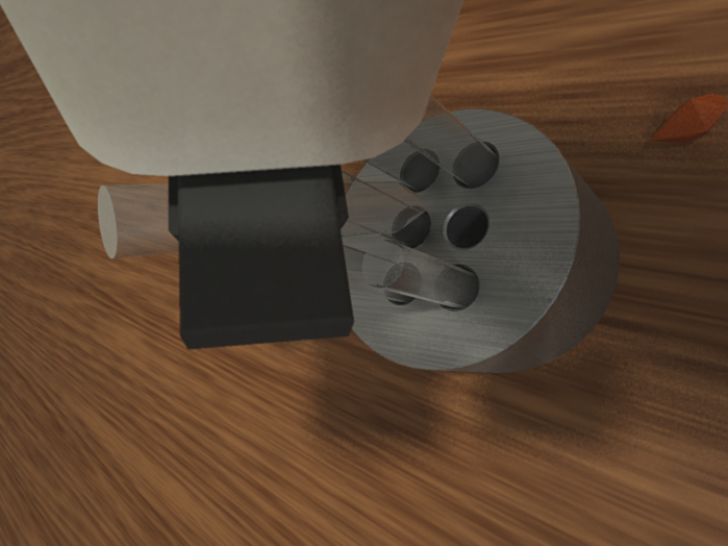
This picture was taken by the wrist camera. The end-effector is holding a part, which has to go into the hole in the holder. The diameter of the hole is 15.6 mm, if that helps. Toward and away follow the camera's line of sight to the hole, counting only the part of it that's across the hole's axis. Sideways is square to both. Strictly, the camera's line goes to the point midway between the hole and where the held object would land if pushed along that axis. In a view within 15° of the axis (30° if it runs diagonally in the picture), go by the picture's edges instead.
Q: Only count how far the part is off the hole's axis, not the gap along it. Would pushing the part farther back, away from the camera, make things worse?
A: No
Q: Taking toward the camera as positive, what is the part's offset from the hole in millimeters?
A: 7 mm
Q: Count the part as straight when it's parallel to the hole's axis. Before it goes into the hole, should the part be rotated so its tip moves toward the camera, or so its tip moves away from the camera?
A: It should be rotated so its tip moves away from the camera.
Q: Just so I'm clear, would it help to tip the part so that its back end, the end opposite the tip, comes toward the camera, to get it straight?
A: Yes
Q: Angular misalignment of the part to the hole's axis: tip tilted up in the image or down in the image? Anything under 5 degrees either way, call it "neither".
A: up
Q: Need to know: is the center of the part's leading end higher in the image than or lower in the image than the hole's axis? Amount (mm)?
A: lower, 1 mm
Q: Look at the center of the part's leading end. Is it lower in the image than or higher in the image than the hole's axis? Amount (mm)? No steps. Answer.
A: lower, 1 mm
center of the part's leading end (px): (423, 205)
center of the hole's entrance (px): (465, 226)
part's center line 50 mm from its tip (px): (279, 213)
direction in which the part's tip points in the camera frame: [0.84, -0.16, 0.52]
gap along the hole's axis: 42 mm
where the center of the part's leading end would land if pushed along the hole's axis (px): (480, 236)
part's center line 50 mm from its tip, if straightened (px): (314, 145)
